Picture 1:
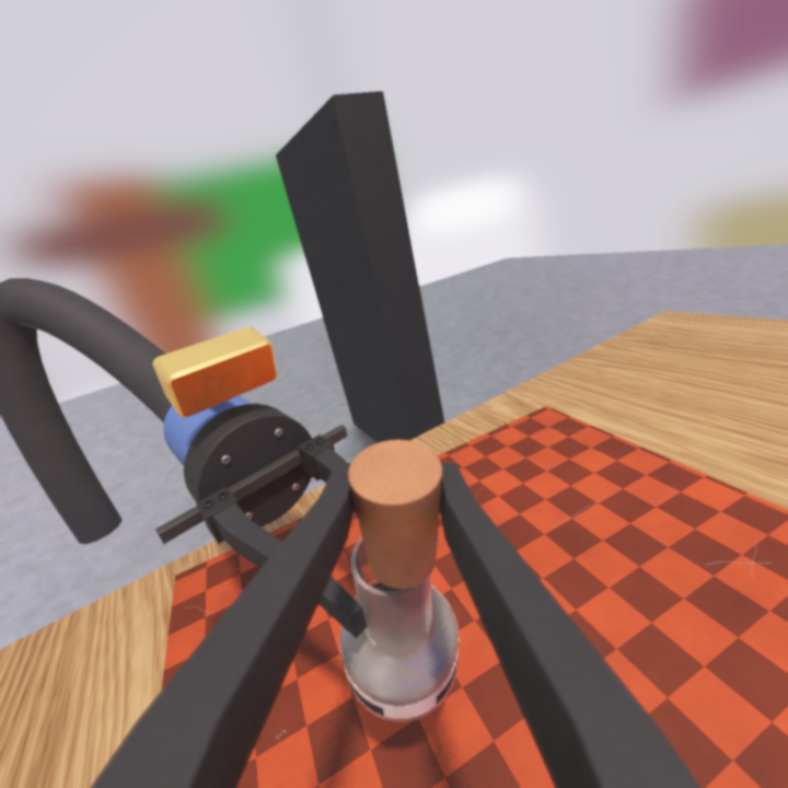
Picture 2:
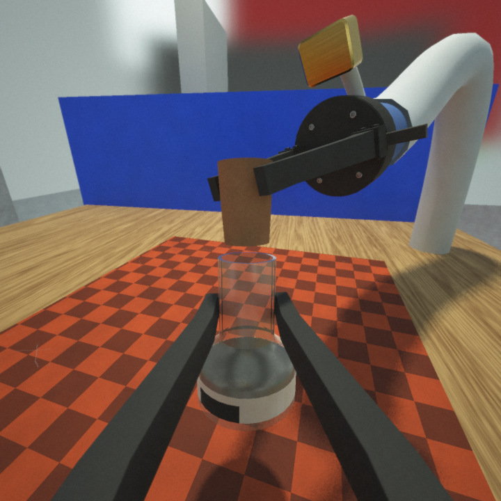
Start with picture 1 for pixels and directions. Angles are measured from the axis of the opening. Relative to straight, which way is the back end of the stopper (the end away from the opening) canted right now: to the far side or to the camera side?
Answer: Far side

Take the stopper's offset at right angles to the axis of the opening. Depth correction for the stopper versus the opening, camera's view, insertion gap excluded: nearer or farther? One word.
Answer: farther

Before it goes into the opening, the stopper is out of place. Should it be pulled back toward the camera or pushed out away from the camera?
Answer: Pushed out

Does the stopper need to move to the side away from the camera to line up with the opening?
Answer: Yes

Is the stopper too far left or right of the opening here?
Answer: right

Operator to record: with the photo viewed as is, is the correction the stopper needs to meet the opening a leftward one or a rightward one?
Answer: Leftward
